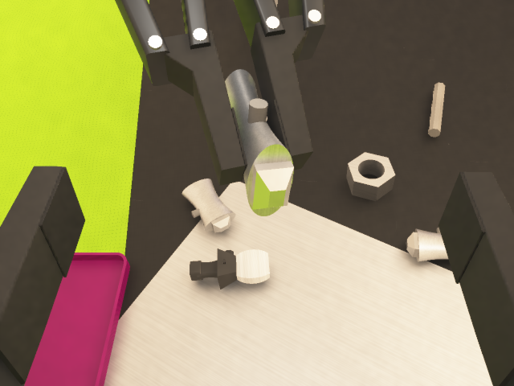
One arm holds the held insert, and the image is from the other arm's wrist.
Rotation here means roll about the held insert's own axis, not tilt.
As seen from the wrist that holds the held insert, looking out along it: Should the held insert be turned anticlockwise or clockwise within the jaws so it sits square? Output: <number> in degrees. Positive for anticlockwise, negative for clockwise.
-8
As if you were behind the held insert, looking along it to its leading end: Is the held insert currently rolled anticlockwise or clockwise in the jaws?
Anticlockwise
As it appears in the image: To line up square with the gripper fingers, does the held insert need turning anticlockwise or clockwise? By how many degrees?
Anticlockwise, 8°
